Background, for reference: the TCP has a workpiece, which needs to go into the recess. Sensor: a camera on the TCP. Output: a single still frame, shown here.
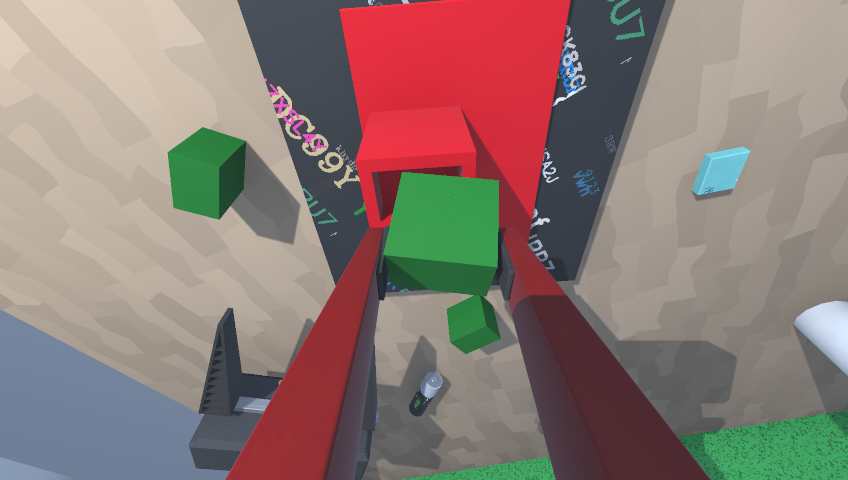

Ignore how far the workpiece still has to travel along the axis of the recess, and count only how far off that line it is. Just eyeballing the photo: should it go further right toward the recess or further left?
It should go further left.
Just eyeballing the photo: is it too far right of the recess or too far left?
It's too far right.
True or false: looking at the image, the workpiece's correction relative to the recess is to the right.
False
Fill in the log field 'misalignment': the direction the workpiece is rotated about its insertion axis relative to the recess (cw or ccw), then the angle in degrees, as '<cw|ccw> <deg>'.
cw 4
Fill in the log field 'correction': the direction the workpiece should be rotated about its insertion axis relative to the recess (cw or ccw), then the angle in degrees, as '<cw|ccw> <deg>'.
ccw 4
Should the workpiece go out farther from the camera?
Yes
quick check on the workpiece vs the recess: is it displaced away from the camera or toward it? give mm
toward the camera, 2.8 mm
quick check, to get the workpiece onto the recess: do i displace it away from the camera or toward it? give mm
away from the camera, 2.8 mm
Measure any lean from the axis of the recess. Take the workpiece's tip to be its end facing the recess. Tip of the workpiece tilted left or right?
Right
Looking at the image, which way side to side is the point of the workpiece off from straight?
Right
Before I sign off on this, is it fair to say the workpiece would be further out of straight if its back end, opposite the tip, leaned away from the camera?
Yes
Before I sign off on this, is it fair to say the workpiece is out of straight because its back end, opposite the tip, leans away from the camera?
Yes
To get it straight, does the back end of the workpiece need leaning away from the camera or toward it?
Toward the camera
